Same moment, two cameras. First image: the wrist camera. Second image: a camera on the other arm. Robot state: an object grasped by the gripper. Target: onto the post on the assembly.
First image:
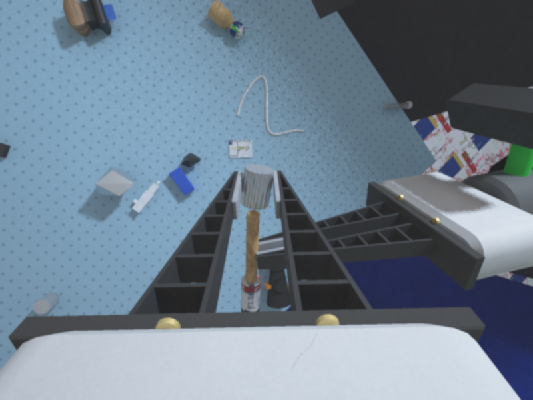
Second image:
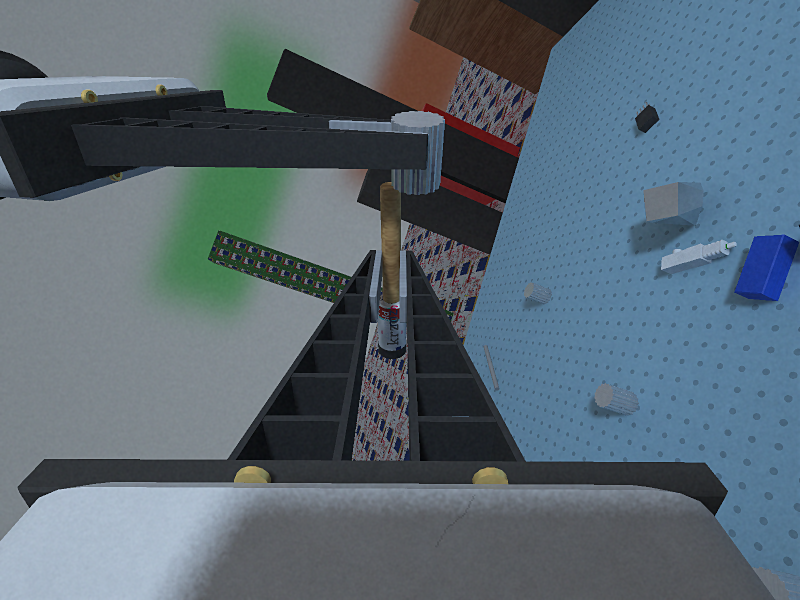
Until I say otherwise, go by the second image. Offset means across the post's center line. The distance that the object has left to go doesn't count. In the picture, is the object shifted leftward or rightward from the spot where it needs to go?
It's shifted rightward.
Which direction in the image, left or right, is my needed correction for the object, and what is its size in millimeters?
Left, 9.1 mm
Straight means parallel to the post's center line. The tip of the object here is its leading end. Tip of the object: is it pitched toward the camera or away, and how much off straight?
Away, 6°
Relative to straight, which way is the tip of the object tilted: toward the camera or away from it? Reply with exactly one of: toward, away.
away
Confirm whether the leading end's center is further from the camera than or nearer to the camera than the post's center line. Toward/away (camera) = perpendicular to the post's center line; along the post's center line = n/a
Nearer
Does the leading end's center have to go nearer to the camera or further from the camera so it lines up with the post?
Further
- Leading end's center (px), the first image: (254, 203)
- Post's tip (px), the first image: (253, 212)
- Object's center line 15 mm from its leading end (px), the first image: (257, 180)
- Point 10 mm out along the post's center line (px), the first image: (253, 197)
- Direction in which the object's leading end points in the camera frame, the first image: [-0.16, 0.90, 0.41]
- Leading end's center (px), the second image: (415, 184)
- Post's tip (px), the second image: (390, 184)
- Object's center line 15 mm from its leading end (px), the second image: (417, 141)
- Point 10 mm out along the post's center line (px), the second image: (390, 156)
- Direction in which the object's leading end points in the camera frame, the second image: [-0.01, 0.76, 0.65]
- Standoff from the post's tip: 0.11 cm
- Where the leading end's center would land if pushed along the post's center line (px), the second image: (415, 187)
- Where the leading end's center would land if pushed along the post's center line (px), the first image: (254, 205)
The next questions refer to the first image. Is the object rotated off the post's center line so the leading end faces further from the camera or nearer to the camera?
Nearer
